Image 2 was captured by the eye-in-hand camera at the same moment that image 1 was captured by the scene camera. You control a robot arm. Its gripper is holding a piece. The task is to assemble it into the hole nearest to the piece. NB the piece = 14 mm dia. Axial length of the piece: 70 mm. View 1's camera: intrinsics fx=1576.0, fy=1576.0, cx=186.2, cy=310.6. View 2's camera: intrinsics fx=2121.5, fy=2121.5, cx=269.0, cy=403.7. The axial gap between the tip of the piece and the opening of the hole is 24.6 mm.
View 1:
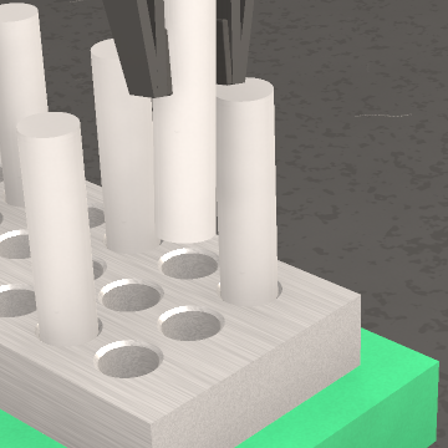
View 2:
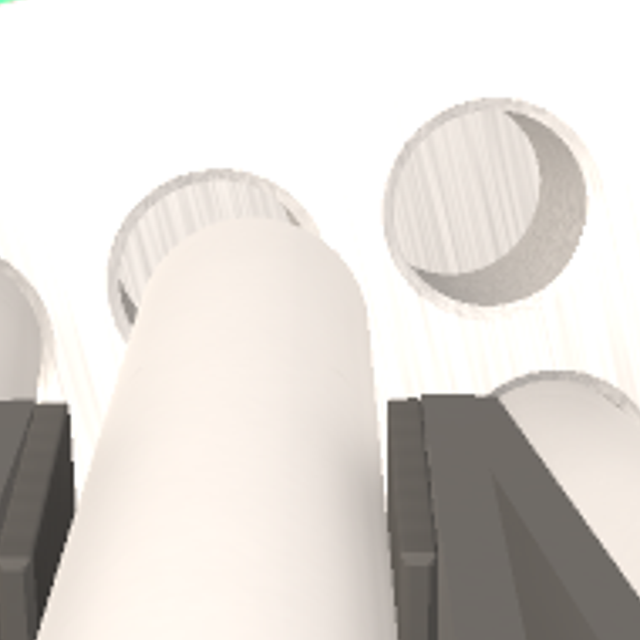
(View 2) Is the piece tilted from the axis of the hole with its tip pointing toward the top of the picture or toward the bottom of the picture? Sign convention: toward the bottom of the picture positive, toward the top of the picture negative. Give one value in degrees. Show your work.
Tip at (253, 330)
30 mm back along its center line: (235, 501)
If it were straight, that would be at (305, 439)
The difference has a component of 62.5 px toward the bottom of the picture
At about 20.8 px/mm, that's 62.5 / 20.8 = 3.0 mm
Its rear end leans asin(3.0 / 30) = 6° that way, so its tip points toward the top of the picture
Final answer: -6
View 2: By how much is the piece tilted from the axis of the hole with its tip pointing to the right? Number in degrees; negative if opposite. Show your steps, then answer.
Tip at (253, 330)
30 mm back along its center line: (235, 501)
If it were straight, that would be at (305, 439)
The difference has a component of 69.2 px to the left
At about 21.3 px/mm, that's 69.2 / 21.3 = 3.2 mm
Its rear end leans asin(3.2 / 30) = 6° that way, so its tip points to the right
Final answer: 6
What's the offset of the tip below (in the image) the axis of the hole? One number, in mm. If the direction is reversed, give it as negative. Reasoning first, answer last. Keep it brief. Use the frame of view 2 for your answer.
Tip at (253, 330), hole at (219, 281)
Gap along the axis ≈ 24.6 mm
Pushed straight in, it lands at (225, 273)
Its miss has a component of 8.3 px toward the top of the picture
Scale that way ≈ 13.82 px/mm
Offset = 8.3 / 13.82 = 0.6 mm
Final answer: -0.6
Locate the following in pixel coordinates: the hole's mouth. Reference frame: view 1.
(190, 322)
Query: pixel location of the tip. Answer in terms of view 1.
(185, 232)
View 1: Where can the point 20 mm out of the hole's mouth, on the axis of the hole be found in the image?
(186, 248)
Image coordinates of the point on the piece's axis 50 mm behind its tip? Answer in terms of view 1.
(183, 14)
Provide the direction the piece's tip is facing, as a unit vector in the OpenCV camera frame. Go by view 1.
[0.01, 0.92, 0.39]
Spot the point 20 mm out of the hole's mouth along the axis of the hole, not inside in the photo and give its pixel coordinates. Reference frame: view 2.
(240, 328)
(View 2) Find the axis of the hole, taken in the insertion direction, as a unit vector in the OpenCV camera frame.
[-0.09, -0.20, 0.98]
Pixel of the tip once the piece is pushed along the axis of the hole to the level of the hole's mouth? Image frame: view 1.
(190, 324)
